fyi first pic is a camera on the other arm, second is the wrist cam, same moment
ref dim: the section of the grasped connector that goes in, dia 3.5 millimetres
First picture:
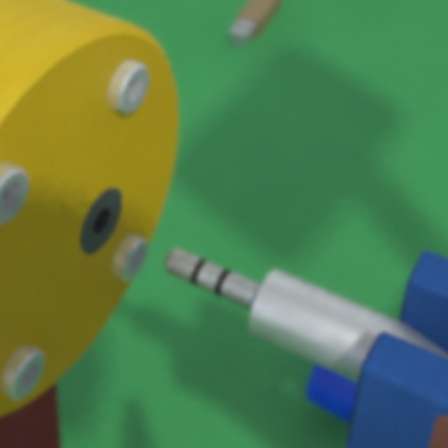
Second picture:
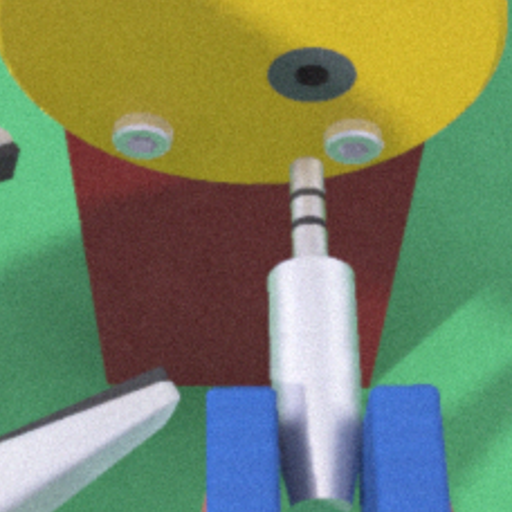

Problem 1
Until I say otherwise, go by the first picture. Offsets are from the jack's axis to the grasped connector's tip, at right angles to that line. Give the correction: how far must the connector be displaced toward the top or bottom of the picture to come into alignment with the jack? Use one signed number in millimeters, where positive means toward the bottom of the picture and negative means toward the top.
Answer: -0.7 mm

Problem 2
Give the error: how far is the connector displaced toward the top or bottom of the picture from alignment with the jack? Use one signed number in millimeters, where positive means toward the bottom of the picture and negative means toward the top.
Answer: +0.7 mm
